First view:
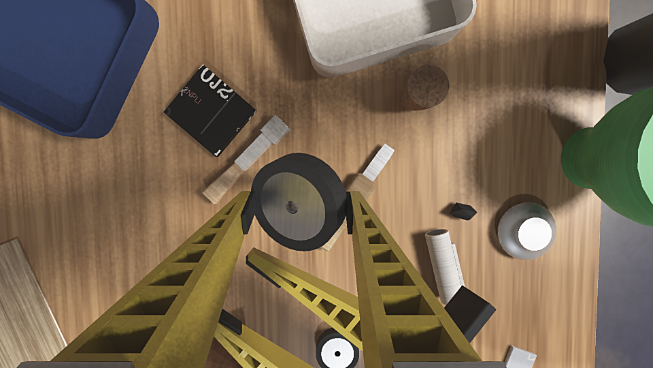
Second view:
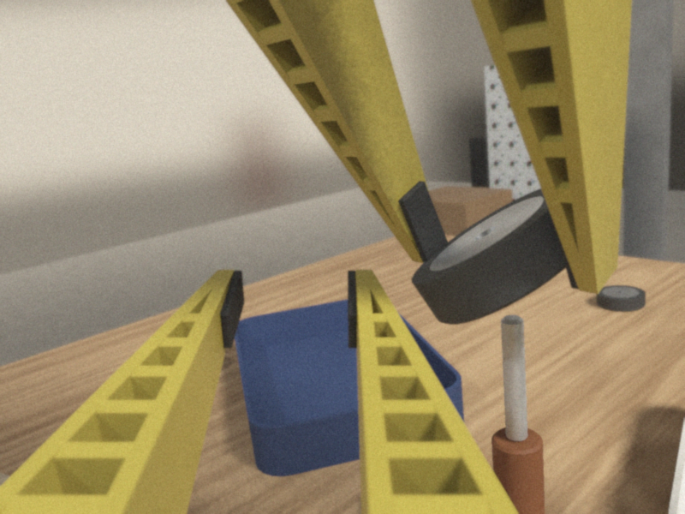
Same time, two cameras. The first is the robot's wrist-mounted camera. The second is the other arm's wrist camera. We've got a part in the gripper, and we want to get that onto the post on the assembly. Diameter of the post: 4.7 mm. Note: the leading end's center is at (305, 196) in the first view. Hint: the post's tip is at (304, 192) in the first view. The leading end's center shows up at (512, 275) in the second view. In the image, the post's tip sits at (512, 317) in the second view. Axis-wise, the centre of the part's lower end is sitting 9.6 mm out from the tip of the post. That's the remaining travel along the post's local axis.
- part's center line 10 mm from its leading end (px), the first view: (292, 207)
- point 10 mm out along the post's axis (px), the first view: (302, 195)
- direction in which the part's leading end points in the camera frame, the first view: [0.40, -0.33, 0.85]
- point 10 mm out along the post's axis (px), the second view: (510, 272)
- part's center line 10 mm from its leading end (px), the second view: (485, 235)
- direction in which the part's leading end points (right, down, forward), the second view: [0.57, 0.82, 0.09]
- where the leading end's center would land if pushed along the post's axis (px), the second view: (513, 319)
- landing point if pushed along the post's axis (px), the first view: (306, 194)
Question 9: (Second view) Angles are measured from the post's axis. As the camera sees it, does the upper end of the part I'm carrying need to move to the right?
Yes
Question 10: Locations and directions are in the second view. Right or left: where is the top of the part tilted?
left
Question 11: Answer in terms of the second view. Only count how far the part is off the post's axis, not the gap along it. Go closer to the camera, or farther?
Farther.
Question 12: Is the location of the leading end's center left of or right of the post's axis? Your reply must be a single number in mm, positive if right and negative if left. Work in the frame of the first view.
+0.9
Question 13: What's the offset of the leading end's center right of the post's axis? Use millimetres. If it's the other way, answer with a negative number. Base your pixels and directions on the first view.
+0.9
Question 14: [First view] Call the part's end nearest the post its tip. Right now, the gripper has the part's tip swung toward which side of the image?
Right
